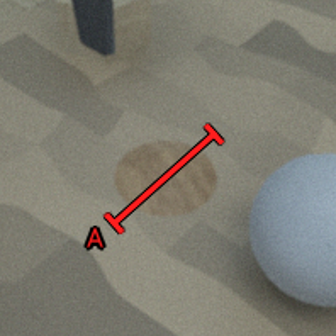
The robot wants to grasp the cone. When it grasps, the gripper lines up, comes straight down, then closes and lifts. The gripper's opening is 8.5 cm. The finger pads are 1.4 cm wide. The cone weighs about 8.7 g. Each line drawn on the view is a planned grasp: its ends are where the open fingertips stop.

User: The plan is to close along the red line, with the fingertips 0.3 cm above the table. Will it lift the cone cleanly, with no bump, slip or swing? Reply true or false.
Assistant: false
